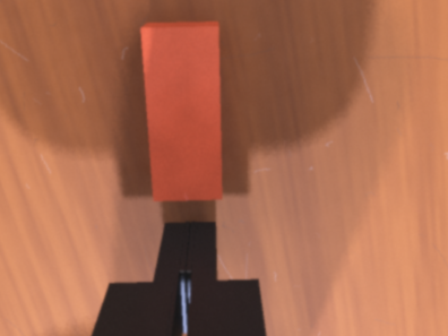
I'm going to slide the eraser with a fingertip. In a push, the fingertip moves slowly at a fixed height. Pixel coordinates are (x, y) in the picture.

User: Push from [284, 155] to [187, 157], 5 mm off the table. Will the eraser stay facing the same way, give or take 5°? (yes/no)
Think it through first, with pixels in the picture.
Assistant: In the picture, it goes mostly left.
The center of mass is at [185, 112].
The push's line passes below the center of mass.
Pushing left, below the center of mass, turns it clockwise.
Answer: no
